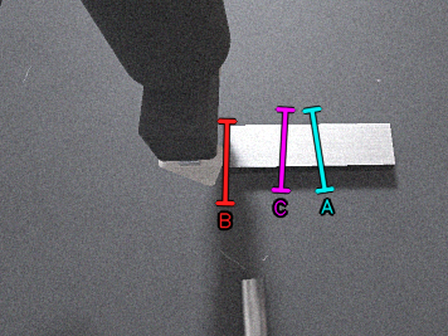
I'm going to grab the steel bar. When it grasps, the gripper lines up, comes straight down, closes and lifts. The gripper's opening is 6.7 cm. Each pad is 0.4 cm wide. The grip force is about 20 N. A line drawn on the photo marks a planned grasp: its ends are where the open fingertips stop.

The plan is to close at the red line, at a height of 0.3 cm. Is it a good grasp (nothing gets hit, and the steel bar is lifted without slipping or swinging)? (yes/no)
no
